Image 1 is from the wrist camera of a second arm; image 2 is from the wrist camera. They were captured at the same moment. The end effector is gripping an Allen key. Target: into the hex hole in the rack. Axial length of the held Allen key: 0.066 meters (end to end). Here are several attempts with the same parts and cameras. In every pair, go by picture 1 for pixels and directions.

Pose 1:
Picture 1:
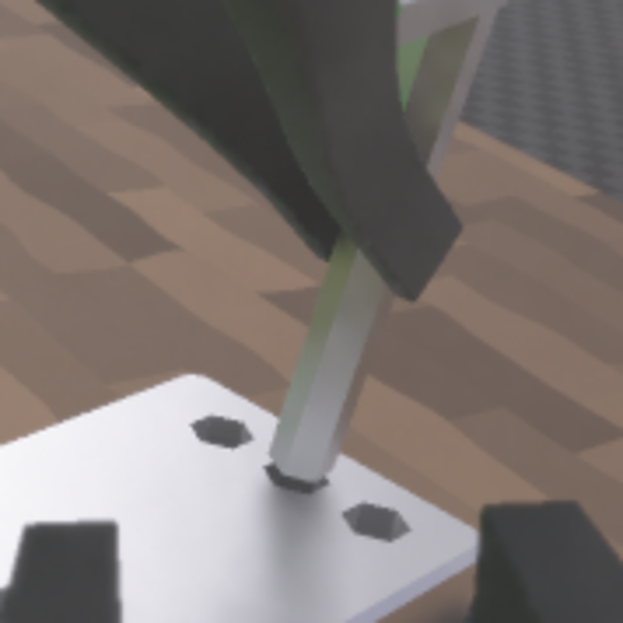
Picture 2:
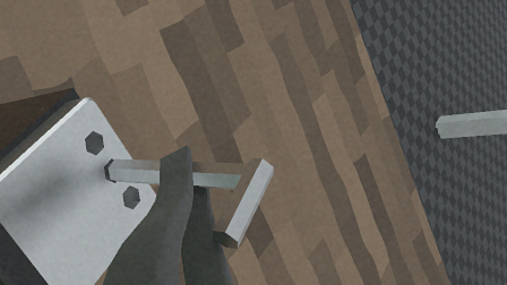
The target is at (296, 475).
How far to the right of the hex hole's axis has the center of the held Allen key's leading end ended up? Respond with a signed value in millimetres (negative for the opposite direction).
0.1
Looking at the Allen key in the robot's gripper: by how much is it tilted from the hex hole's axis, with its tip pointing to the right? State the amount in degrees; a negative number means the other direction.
-5
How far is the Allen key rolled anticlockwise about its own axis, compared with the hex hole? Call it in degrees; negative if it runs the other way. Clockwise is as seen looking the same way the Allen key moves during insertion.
8
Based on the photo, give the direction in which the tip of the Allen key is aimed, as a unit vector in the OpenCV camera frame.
[-0.18, 0.75, 0.64]

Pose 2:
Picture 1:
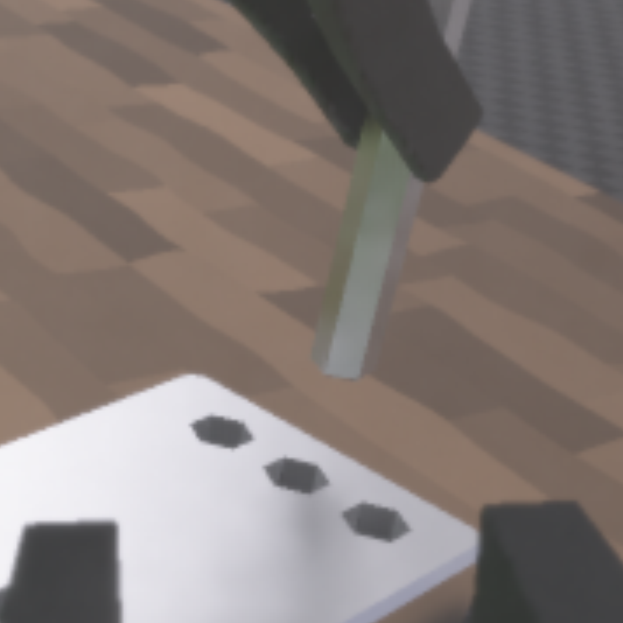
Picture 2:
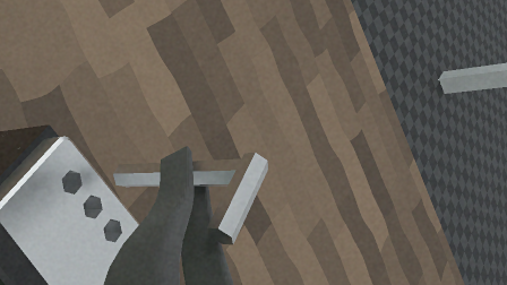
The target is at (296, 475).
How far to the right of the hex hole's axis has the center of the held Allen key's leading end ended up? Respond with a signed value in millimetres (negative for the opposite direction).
2.4
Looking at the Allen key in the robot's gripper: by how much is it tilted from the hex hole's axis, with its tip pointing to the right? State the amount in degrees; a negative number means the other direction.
0
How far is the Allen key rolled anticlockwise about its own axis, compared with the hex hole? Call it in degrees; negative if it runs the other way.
5
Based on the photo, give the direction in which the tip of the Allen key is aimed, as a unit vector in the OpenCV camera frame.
[-0.11, 0.80, 0.59]

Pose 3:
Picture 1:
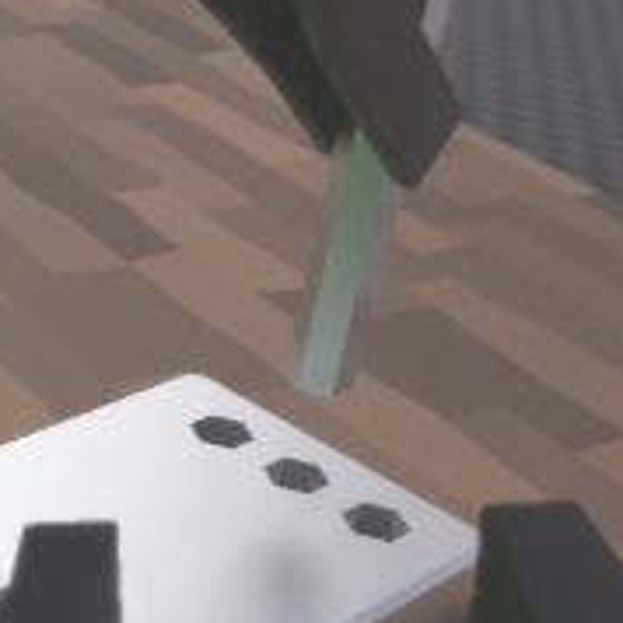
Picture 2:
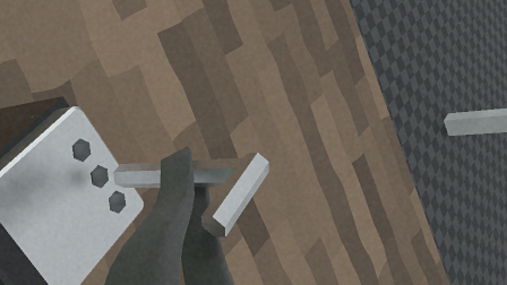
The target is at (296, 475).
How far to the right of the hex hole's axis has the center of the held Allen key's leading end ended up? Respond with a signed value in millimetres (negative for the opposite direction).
0.0
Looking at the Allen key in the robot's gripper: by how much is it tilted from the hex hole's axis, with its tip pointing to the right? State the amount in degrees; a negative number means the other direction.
0
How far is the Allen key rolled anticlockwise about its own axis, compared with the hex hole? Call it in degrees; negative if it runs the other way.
0
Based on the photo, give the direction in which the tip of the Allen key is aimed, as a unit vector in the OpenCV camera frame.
[-0.11, 0.80, 0.59]

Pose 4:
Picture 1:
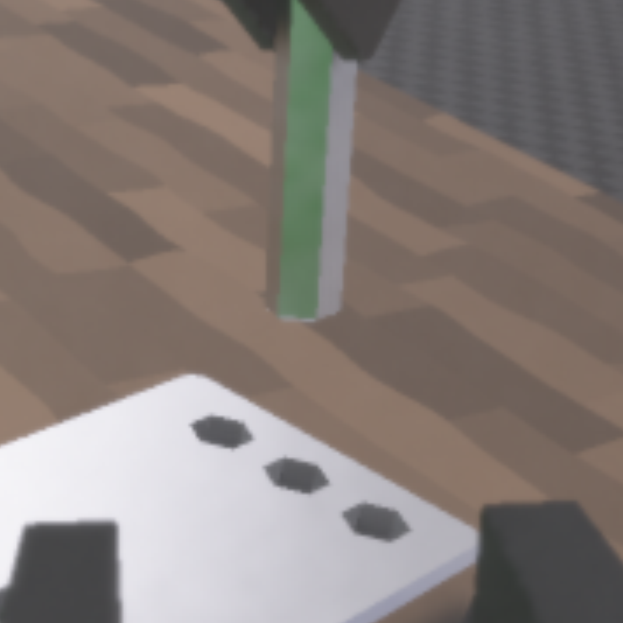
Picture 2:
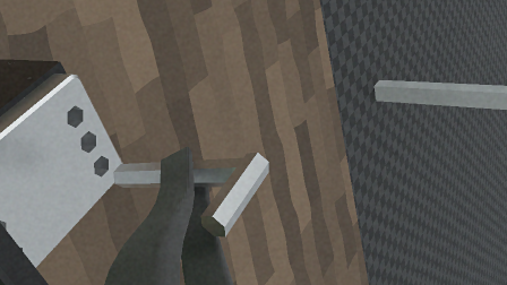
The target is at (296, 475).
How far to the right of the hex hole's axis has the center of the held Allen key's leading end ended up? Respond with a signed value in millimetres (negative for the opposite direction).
-3.6
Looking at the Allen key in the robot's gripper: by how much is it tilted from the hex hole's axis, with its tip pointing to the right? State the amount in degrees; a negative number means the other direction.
9
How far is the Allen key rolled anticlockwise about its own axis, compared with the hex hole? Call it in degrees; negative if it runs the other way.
0
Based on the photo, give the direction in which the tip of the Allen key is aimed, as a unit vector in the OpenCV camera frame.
[0.02, 0.88, 0.47]

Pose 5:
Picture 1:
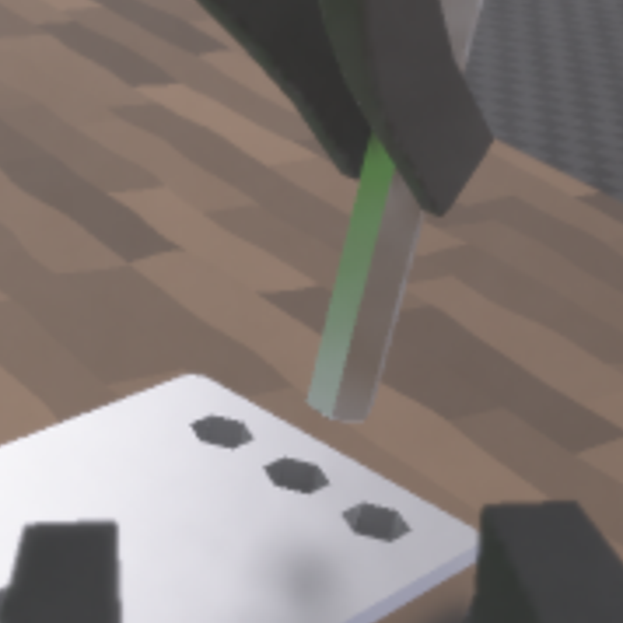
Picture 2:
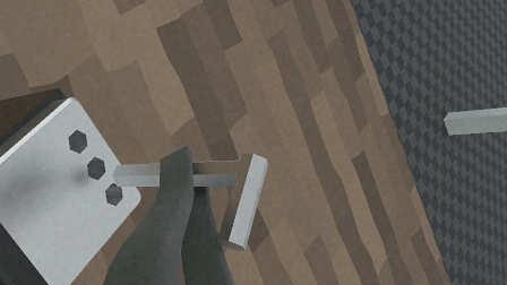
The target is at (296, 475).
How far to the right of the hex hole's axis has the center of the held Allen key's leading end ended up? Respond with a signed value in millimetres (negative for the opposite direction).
3.2
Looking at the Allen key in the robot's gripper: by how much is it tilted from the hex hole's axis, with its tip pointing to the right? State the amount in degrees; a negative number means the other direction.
0
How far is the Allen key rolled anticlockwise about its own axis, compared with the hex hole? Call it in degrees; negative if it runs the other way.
23
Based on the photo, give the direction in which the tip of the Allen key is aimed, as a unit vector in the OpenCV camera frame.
[-0.12, 0.79, 0.60]

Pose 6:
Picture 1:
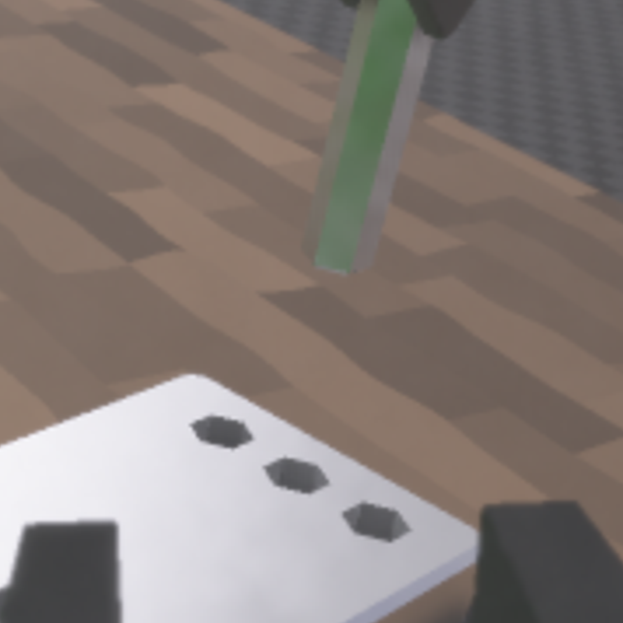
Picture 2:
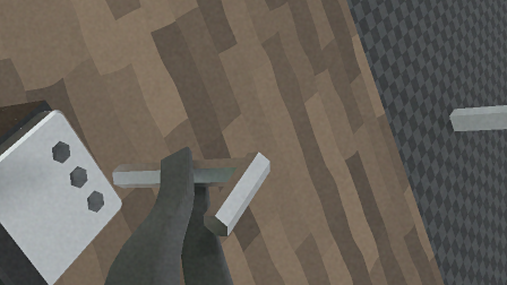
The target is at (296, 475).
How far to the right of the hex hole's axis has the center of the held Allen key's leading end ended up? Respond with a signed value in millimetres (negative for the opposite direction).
-1.3
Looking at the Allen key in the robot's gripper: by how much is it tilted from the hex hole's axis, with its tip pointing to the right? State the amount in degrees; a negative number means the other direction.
-1
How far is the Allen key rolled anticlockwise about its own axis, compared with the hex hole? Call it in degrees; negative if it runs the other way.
0
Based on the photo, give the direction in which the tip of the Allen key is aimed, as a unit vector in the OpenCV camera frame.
[-0.14, 0.81, 0.57]
